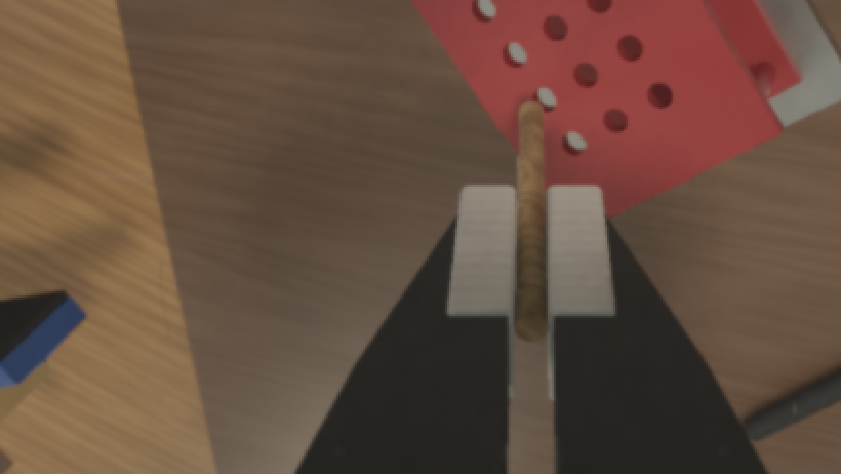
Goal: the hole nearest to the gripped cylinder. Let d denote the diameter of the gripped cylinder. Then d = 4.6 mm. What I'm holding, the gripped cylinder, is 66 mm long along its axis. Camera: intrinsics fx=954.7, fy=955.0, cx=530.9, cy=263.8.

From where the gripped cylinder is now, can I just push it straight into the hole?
No. Tilt the gripped cylinder's rear end 21° left and 4° up in the image, pivoting on its leading end. Move the gripped cylinder 0.8 mm right. Then push it straight in.
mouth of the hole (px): (544, 100)
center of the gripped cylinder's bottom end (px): (531, 111)
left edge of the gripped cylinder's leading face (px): (519, 111)
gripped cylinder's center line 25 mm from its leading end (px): (531, 176)
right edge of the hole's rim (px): (556, 102)
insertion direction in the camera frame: [0.36, -0.49, 0.79]
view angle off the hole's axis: 29°
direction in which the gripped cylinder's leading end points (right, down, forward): [0.00, -0.58, 0.82]
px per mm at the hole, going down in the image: 4.8
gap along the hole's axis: 5.1 mm
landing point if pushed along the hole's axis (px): (540, 101)
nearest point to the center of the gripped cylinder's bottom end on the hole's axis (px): (535, 109)
